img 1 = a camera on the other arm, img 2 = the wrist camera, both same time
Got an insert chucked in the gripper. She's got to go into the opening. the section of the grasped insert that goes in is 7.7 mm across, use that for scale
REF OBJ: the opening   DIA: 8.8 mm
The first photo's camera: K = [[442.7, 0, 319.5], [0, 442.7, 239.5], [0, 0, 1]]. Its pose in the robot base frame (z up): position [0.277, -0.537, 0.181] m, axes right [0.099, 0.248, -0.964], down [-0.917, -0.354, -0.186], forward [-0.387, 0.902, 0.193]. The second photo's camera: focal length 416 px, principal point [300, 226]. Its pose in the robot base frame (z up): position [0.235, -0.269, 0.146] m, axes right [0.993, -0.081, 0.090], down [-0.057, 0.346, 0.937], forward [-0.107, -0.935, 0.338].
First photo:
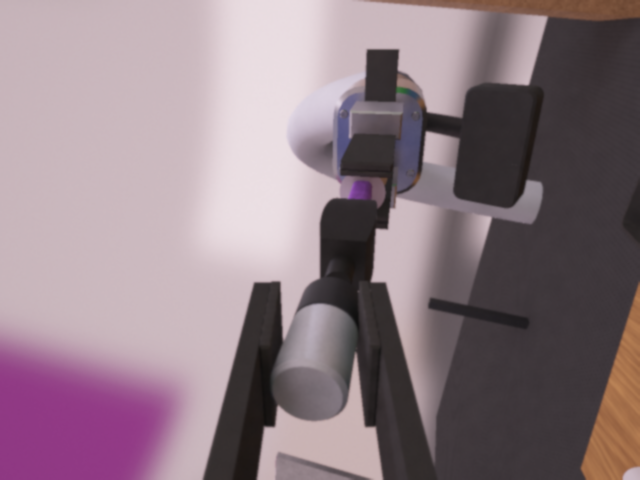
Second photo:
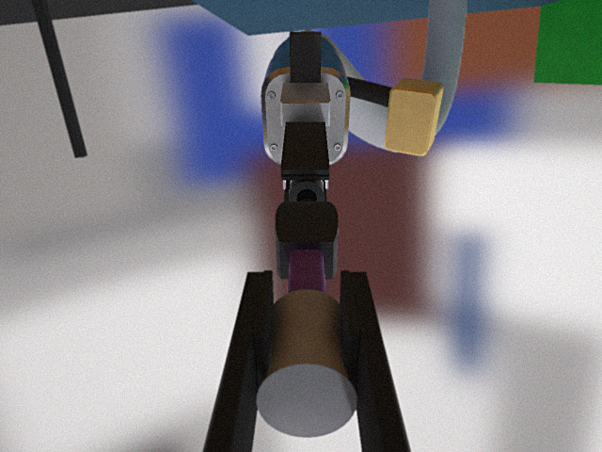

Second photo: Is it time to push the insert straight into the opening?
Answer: Yes. It's lined up and straight, so slide it straight in.
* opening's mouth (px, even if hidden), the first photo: [331, 303]
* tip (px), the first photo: [337, 283]
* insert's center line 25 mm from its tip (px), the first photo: [348, 243]
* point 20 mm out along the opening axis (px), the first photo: [342, 266]
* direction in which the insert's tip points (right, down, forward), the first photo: [-0.17, 0.42, -0.89]
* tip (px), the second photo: [306, 207]
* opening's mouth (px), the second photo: [306, 198]
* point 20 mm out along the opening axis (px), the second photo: [306, 217]
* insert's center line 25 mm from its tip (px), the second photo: [306, 234]
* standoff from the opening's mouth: 10 mm
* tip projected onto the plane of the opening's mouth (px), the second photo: [306, 198]
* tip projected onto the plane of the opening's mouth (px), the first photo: [331, 303]
